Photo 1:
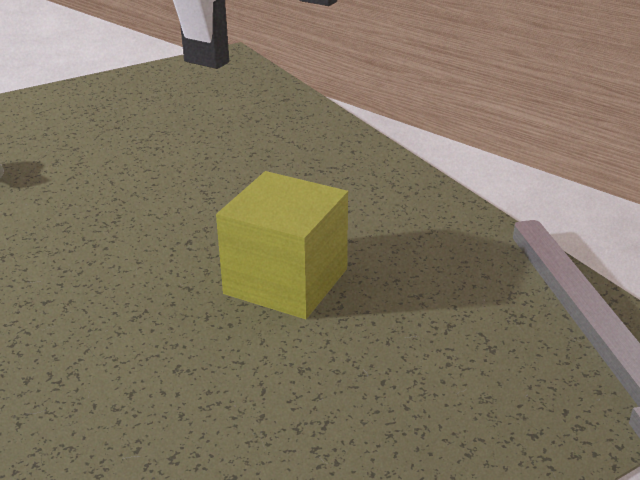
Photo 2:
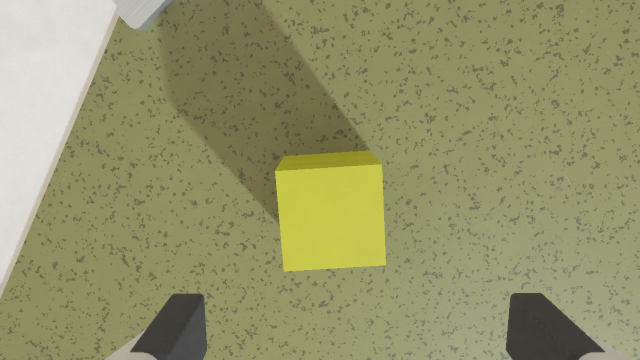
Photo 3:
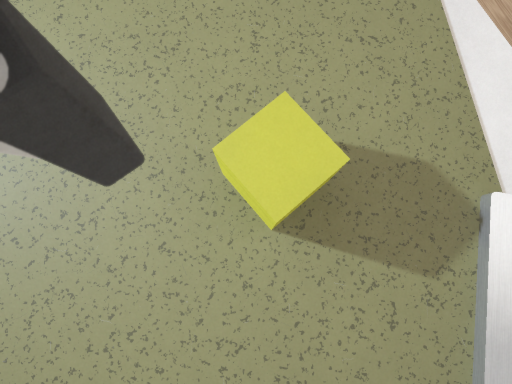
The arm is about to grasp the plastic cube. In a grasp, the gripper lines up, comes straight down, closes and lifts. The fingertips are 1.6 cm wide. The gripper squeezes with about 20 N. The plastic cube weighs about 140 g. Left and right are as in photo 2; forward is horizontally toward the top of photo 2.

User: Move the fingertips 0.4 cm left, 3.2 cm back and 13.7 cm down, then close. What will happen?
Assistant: It slips out as the fingers close.
